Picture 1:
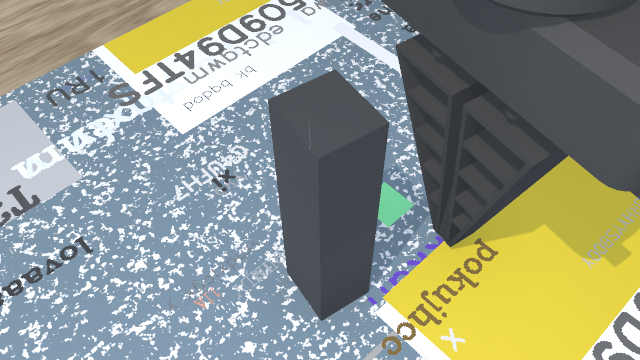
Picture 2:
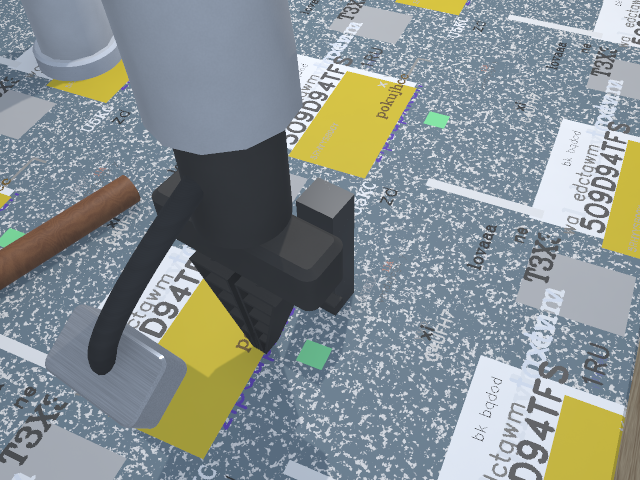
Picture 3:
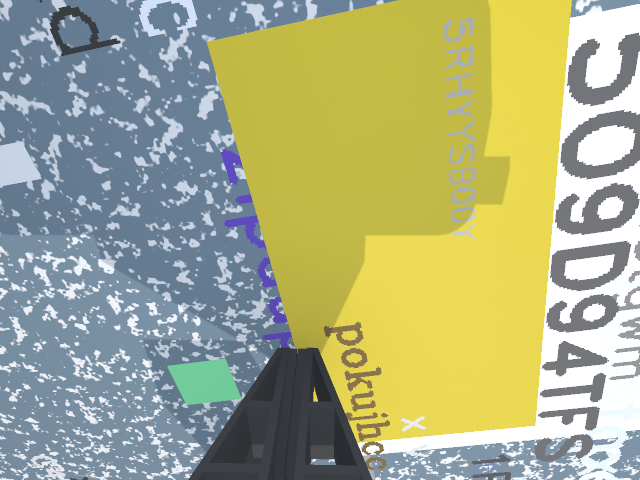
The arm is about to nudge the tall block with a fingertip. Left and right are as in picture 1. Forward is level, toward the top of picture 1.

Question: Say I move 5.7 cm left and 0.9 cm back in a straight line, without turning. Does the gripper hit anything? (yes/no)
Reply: yes
